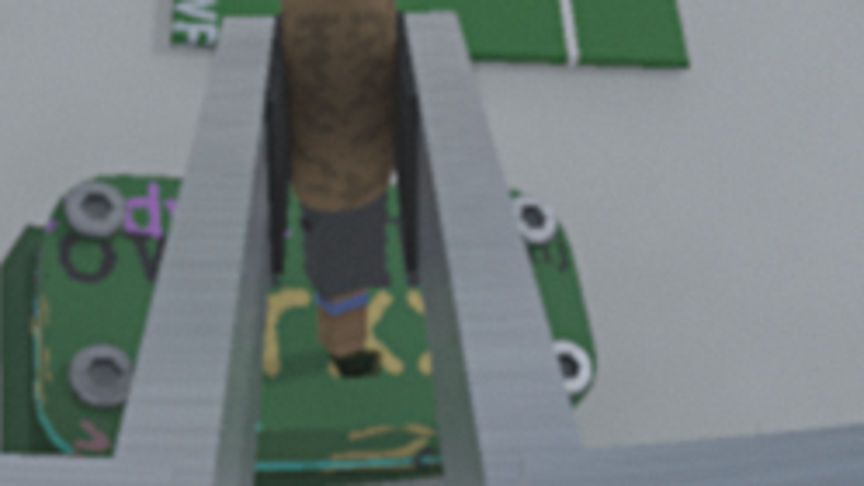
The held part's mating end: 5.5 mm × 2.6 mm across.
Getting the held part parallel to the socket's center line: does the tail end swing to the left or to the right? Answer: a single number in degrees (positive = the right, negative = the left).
17
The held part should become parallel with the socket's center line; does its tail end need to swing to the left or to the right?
Right
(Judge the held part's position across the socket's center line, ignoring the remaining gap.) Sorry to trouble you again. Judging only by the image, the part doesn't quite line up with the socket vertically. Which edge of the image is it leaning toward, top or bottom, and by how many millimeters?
Top, 1.0 mm
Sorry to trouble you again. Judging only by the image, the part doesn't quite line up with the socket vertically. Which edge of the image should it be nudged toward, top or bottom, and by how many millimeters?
Bottom, 1.0 mm
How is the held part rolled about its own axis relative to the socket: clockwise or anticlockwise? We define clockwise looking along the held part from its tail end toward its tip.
Anticlockwise
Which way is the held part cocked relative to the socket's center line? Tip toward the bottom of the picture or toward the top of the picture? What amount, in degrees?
10° down
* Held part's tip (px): (346, 346)
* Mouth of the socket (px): (357, 363)
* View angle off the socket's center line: 29°
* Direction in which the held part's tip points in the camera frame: [0.03, 0.78, 0.62]
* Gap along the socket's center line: 2.0 mm
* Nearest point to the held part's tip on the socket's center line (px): (363, 356)
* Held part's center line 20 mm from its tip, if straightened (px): (405, 263)
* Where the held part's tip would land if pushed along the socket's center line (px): (341, 353)
